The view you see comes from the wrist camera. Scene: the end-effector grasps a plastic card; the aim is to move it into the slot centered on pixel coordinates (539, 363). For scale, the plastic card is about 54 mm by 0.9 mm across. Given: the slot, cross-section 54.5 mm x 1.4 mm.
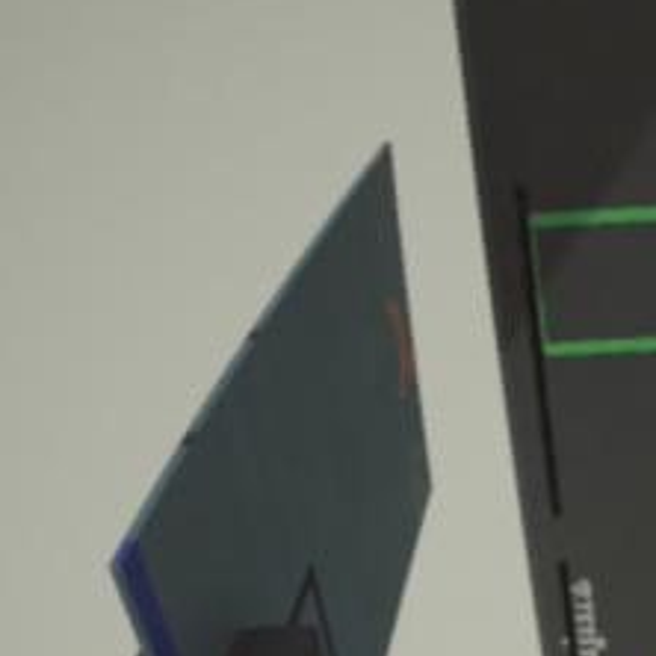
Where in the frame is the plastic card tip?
[408, 326]
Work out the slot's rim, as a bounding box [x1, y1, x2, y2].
[514, 192, 561, 511]
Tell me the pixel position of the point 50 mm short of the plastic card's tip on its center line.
[320, 549]
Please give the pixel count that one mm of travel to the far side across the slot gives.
6.1
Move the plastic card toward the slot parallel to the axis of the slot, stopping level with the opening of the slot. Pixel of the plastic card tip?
[417, 307]
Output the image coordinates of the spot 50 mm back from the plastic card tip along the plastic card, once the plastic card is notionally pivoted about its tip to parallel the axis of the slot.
[323, 539]
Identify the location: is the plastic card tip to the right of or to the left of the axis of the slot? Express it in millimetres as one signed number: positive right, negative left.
-19.2
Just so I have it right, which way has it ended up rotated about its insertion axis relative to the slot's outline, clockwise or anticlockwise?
Clockwise
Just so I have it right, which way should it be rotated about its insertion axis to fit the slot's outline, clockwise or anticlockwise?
Anticlockwise
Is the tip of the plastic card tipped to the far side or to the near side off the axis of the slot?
near side
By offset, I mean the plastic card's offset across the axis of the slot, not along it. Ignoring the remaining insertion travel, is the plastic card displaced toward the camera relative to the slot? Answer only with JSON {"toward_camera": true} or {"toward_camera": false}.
{"toward_camera": true}
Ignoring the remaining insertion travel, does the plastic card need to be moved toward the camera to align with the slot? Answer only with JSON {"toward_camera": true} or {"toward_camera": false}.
{"toward_camera": false}
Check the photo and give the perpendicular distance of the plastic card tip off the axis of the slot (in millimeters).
19.6 mm
